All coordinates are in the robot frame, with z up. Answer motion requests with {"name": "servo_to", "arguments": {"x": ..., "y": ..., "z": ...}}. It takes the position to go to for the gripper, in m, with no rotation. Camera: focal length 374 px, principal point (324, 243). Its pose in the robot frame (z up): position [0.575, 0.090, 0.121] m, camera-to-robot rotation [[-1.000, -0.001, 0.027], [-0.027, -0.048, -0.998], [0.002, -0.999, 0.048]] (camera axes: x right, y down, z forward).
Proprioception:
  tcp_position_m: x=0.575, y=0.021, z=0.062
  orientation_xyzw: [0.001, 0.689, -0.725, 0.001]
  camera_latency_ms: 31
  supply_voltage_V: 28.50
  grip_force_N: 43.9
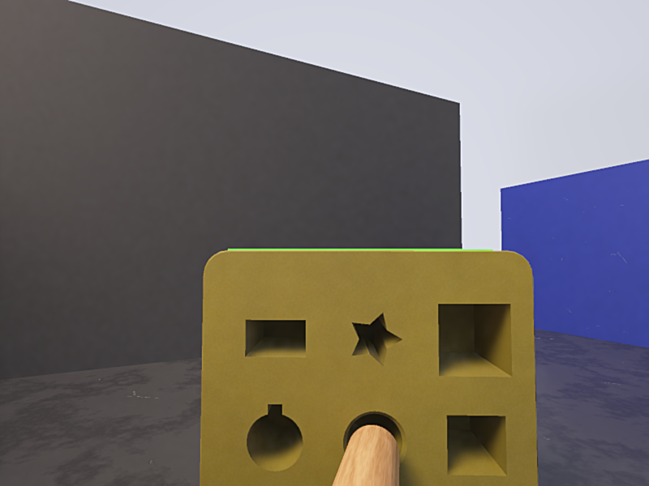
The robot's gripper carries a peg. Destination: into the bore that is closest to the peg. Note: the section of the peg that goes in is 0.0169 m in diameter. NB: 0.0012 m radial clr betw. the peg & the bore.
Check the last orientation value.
[0.001, 0.689, -0.725, 0.001]

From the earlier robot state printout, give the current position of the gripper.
x=0.575, y=0.021, z=0.062

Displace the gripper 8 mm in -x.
{"name": "servo_to", "arguments": {"x": 0.567, "y": 0.021, "z": 0.062}}
